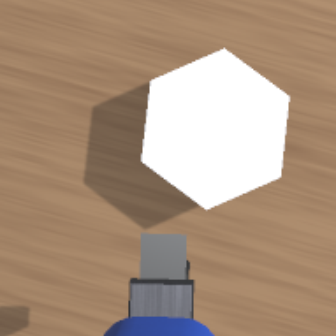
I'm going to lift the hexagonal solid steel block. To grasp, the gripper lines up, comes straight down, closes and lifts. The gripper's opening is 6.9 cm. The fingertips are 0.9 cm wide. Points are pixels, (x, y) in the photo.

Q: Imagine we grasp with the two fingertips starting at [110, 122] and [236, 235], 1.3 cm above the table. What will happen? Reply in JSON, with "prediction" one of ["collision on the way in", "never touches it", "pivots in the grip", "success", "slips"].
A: {"prediction": "slips"}
